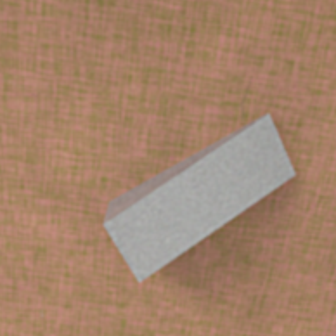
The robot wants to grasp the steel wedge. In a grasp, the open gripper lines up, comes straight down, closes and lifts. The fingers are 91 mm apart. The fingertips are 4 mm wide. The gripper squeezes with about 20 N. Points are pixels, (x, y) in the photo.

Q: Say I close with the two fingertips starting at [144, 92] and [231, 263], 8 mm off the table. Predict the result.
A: It's held firmly, and lifts cleanly.
